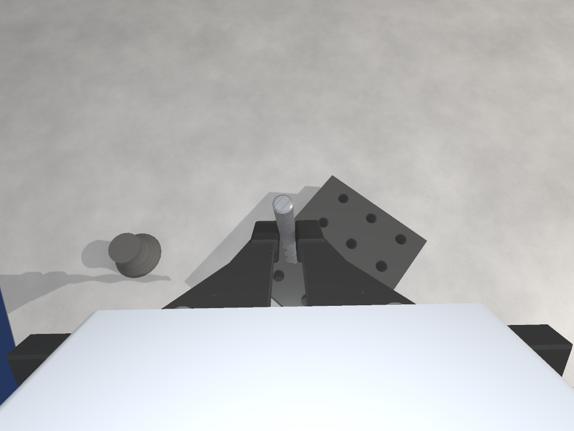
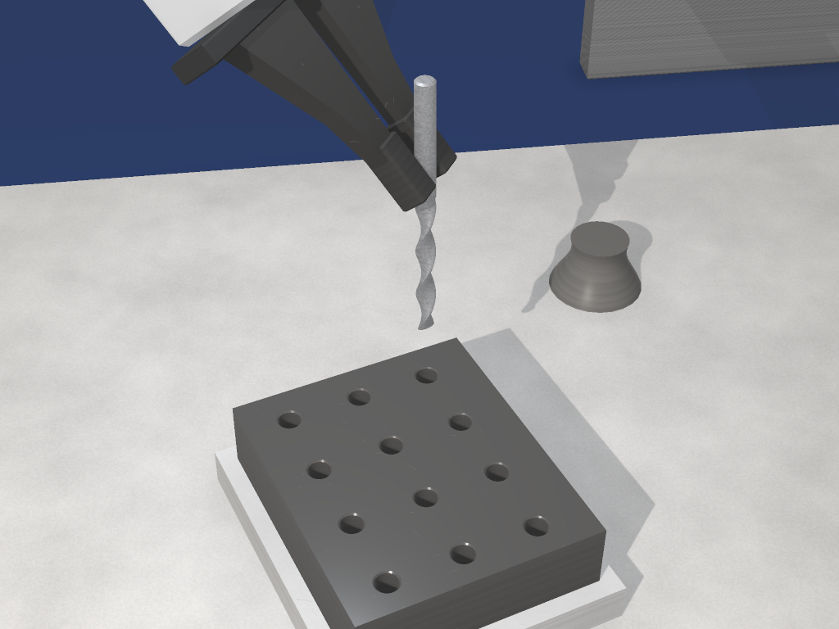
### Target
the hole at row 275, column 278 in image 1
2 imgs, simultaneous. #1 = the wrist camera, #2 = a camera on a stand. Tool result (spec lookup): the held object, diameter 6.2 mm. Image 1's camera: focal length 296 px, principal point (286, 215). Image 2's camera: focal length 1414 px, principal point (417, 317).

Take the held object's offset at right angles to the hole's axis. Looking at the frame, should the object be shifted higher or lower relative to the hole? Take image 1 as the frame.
Lower

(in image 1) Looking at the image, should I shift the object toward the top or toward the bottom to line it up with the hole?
Shift it toward the bottom of the image.

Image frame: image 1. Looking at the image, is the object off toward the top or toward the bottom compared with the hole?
It's off toward the top of the image.

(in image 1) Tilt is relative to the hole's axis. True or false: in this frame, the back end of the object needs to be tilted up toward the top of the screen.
True

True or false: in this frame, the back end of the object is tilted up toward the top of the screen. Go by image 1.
False

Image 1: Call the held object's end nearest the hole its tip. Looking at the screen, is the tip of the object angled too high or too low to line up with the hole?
Too high

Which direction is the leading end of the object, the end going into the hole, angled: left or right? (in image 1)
right

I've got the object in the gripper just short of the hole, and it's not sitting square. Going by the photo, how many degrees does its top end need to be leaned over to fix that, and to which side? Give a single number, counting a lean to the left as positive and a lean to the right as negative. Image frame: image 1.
-2°

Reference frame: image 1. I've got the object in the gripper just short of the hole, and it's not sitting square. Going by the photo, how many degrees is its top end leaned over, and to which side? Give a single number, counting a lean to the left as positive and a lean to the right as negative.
2°

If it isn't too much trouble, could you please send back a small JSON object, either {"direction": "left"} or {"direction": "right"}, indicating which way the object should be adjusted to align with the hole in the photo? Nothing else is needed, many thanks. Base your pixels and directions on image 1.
{"direction": "left"}

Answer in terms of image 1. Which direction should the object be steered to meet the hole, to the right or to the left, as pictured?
It should be steered to the left.
